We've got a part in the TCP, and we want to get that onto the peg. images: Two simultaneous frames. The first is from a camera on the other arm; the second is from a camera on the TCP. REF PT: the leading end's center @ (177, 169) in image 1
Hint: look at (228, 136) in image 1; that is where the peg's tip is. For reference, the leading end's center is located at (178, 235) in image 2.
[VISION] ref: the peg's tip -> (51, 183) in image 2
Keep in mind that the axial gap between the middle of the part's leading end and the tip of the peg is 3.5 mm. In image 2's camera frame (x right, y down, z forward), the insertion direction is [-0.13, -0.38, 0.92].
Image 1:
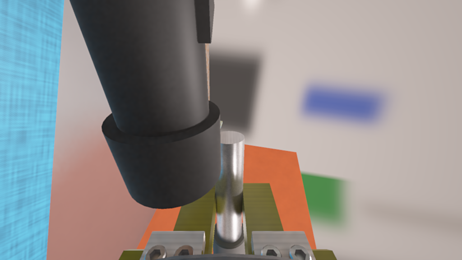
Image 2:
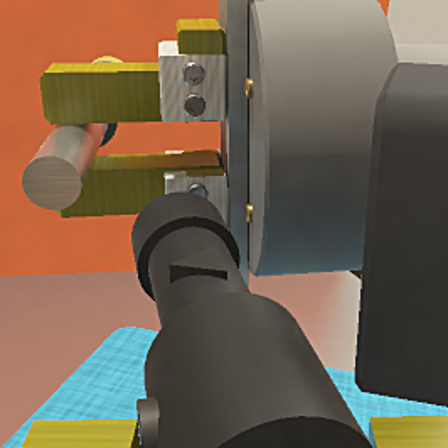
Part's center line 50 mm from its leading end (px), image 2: (224, 357)
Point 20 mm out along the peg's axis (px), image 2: (32, 218)
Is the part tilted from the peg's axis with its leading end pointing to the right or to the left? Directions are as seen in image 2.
Left
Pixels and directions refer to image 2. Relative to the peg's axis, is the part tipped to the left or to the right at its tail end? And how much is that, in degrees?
Right, 8.4°
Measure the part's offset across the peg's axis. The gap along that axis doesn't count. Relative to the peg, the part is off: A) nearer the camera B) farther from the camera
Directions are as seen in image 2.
B
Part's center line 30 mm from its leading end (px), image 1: (149, 31)
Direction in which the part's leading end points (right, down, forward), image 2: [-0.28, -0.35, 0.89]
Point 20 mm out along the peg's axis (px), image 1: (228, 87)
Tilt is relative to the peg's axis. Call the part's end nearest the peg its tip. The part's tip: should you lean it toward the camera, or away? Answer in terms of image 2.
toward
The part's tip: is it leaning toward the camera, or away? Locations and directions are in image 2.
away
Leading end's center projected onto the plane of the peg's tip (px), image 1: (178, 181)
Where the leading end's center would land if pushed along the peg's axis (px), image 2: (179, 229)
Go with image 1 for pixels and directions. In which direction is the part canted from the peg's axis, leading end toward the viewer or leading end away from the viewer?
Away
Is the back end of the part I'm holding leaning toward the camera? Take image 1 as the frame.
Yes.
